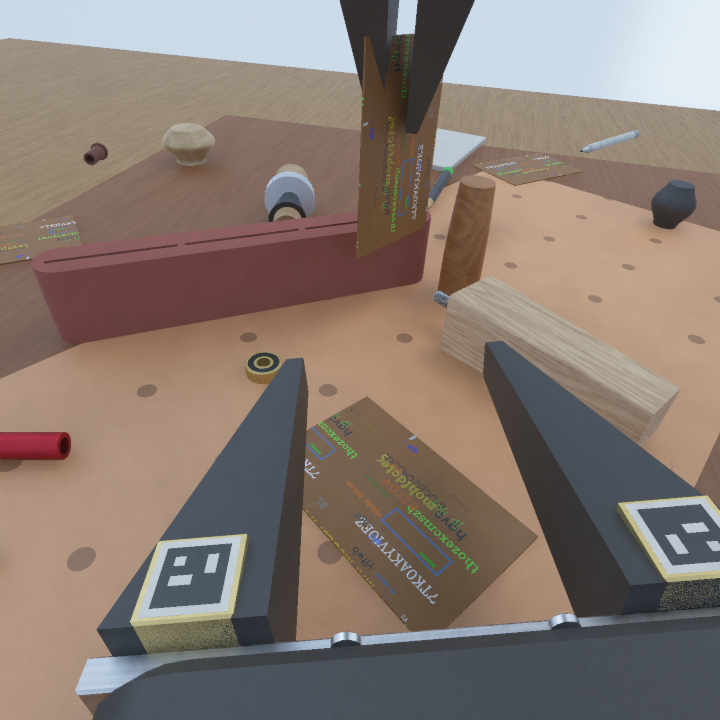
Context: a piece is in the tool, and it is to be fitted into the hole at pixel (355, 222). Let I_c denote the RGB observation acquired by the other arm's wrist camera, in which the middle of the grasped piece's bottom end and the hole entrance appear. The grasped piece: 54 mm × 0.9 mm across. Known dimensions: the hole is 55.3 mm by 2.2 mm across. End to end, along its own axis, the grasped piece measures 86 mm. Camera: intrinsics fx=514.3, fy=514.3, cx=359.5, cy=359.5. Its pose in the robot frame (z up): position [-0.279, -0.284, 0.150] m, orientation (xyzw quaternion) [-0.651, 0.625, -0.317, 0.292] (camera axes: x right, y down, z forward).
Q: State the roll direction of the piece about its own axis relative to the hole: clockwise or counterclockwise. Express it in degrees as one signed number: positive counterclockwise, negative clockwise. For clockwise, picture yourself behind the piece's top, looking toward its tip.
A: 27

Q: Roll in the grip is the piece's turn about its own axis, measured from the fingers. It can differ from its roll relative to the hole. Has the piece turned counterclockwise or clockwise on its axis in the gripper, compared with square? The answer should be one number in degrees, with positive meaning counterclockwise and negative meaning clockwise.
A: -28

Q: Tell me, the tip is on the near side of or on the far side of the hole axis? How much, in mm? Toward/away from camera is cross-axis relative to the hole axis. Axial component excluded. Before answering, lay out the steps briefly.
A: Tip at [392, 241], hole at [355, 222]
Gap along the axis ≈ 0.8 mm
Pushed straight in, it lands at [392, 243]
Its miss has a component of 18.4 px to the near side
Scale that way ≈ 0.86 px/mm
Offset = 18.4 / 0.86 = 21.4 mm
Final answer: near side, 21.4 mm

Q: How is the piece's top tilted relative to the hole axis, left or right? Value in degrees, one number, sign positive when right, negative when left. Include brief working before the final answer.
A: Tip at [392, 241]
50 mm back along its center line: [401, 132]
If it were straight, that would be at [403, 133]
The difference has a component of 1.2 px left
At about 2.33 px/mm, that's 1.2 / 2.33 = 0.5 mm
Its top leans asin(0.5 / 50) = 1° that way, so its tip points right
Final answer: -1

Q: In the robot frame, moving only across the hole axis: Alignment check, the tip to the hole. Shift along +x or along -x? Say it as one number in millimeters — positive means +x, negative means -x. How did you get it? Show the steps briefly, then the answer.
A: Move right ≈ -19.3 mm, along [-0.03, -1.00, 0.00]
Move to the far side ≈ 21.4 mm, along [1.00, -0.03, 0.00]
x: -19.3 × -0.03 + 21.4 × 1.0 = 22.0 mm
Final answer: 22.0

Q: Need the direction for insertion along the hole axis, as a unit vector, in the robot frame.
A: [0.00, 0.00, -1.00]

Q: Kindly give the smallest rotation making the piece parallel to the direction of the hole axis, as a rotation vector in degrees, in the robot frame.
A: [1, -2, 0]

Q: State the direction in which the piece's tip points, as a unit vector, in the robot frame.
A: [-0.04, -0.01, -1.00]

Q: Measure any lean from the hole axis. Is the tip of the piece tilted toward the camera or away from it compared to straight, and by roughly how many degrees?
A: Toward the camera, 2°

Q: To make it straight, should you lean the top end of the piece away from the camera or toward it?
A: toward

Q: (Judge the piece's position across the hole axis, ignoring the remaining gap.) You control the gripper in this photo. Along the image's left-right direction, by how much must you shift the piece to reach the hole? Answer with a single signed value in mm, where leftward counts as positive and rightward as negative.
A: +19.3 mm

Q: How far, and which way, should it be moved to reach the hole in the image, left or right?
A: 19.3 mm left

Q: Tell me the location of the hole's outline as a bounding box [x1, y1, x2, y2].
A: [304, 215, 404, 229]

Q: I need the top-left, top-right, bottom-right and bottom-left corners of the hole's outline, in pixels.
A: [304, 227], [402, 215], [404, 216], [306, 229]

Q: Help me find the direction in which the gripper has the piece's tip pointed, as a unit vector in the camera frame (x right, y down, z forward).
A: [-0.04, 0.80, 0.60]

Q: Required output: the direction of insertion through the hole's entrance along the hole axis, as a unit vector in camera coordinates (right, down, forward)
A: [-0.05, 0.78, 0.63]
